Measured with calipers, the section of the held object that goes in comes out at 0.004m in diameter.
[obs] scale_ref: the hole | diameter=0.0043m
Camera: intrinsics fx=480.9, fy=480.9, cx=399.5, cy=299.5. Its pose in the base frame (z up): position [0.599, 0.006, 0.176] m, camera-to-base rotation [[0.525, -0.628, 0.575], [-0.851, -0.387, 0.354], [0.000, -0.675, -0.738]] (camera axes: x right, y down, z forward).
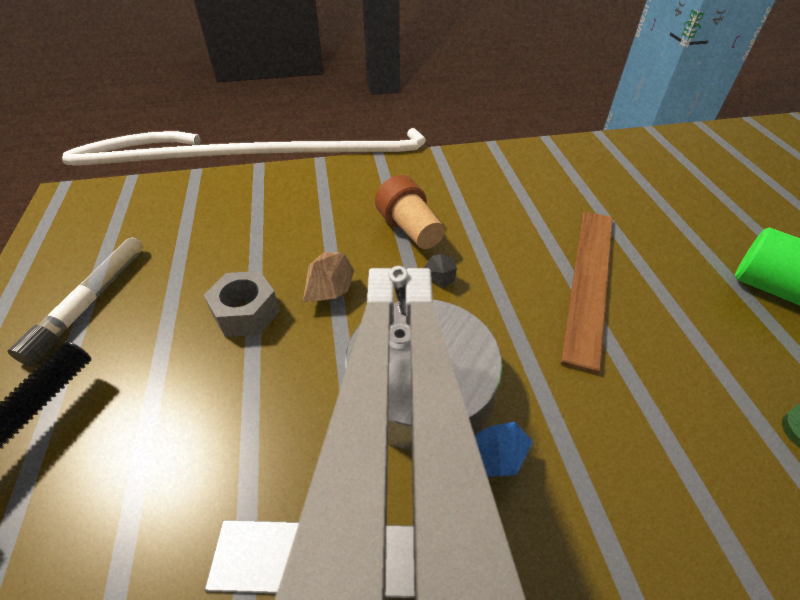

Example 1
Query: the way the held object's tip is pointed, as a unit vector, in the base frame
[0.26, 0.05, -0.96]
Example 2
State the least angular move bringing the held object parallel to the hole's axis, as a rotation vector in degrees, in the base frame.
[-3, 15, 0]
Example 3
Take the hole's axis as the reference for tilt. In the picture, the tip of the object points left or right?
right
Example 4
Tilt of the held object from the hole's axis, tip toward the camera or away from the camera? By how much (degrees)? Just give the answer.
away, 14 degrees
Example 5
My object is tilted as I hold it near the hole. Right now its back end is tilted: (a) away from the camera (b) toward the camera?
b
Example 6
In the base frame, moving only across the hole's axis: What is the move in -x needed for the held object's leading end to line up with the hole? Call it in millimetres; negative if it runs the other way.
1
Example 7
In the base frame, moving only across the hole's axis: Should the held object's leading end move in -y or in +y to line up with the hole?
+y
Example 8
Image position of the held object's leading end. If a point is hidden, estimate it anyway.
(405, 311)
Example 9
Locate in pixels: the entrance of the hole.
(399, 333)
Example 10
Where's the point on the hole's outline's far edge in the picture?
(399, 329)
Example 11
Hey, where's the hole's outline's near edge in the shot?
(399, 338)
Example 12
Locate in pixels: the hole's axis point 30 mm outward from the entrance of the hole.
(399, 276)
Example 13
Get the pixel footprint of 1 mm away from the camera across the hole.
2.1
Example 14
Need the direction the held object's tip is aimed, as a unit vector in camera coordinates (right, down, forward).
[0.10, 0.47, 0.88]
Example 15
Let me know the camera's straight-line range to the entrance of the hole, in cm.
18.0 cm
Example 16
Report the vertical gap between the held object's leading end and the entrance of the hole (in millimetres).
12 mm
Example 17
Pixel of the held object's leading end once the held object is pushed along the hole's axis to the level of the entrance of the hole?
(404, 332)
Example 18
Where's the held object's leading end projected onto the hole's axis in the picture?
(399, 312)
